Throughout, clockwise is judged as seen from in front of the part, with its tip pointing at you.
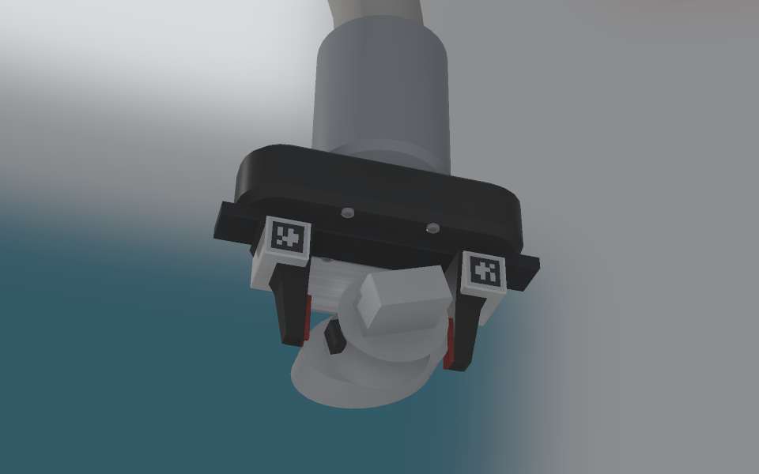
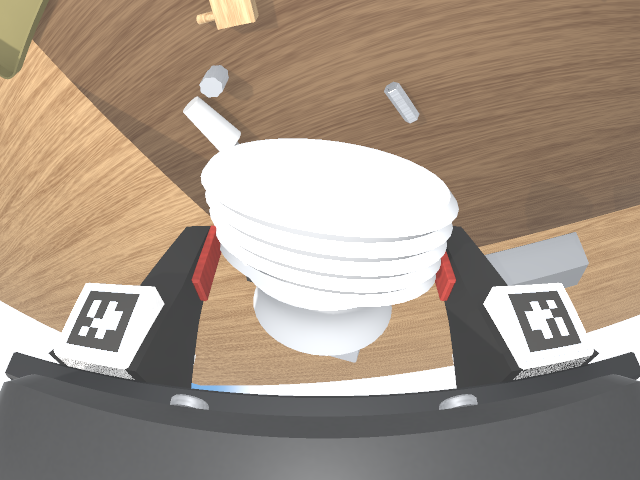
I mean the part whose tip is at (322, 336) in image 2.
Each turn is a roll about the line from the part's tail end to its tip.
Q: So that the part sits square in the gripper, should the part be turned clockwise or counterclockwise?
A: clockwise
